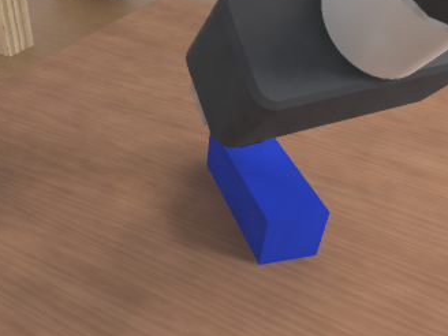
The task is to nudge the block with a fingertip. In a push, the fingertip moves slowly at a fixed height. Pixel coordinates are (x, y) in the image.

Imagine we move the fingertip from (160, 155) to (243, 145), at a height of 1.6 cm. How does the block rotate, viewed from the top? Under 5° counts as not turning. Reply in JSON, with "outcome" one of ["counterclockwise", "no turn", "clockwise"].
{"outcome": "clockwise"}
